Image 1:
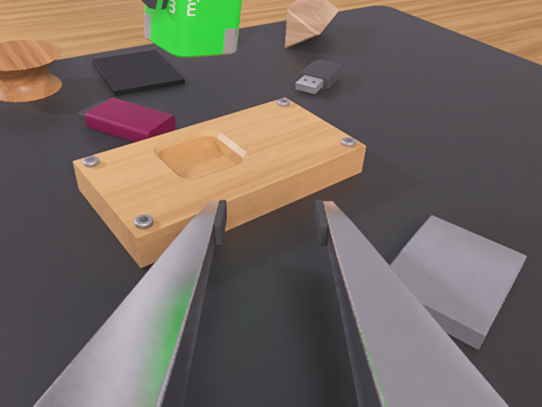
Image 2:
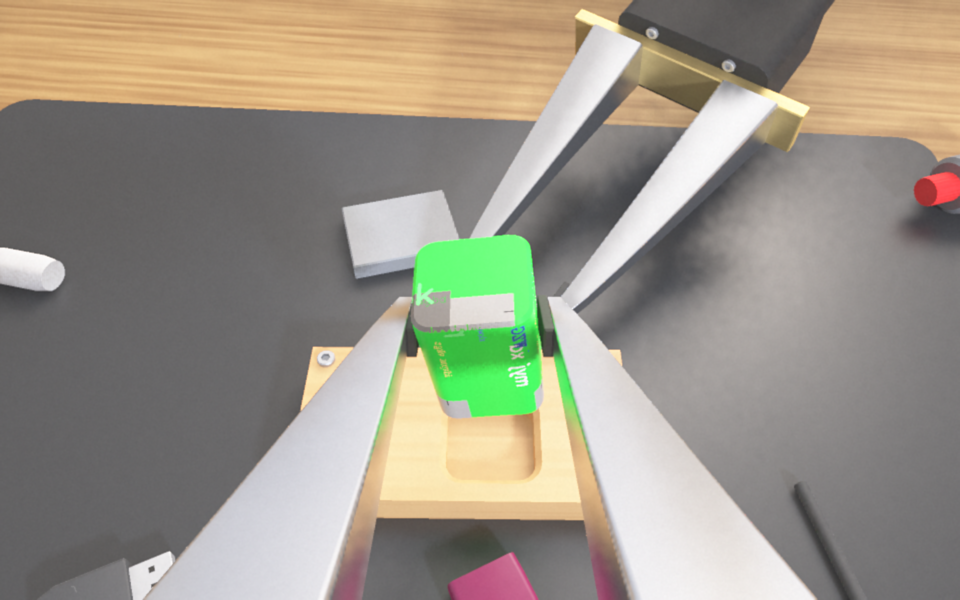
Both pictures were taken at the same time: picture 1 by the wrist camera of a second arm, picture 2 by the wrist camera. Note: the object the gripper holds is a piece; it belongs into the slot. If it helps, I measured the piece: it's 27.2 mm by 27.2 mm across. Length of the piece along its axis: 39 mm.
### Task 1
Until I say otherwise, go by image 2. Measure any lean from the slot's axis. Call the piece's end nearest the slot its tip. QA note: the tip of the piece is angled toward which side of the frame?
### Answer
Right
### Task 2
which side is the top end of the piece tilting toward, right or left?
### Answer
left
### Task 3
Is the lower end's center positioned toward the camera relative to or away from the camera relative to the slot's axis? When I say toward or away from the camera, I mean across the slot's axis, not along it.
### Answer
Toward
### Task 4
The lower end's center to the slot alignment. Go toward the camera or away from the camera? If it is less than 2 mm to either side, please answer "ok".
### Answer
Away
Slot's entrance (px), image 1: (200, 152)
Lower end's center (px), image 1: (190, 44)
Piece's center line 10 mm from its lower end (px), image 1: (192, 17)
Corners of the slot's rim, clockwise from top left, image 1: (153, 147), (211, 129), (248, 157), (188, 179)
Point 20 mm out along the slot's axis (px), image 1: (198, 108)
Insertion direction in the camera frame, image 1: [-0.05, 0.80, 0.60]
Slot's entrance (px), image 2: (490, 436)
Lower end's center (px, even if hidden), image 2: (491, 373)
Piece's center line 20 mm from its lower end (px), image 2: (482, 328)
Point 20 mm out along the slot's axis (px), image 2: (491, 403)
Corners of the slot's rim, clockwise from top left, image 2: (448, 397), (533, 398), (536, 478), (444, 477)
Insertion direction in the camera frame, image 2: [0.00, 0.63, 0.77]
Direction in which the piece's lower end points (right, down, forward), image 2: [0.13, 0.63, 0.77]
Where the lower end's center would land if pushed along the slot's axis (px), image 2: (489, 449)
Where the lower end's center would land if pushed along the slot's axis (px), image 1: (195, 147)
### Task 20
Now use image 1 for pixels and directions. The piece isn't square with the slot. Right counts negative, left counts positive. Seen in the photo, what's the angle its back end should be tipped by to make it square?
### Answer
6°
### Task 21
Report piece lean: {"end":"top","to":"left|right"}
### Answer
{"end":"top","to":"right"}
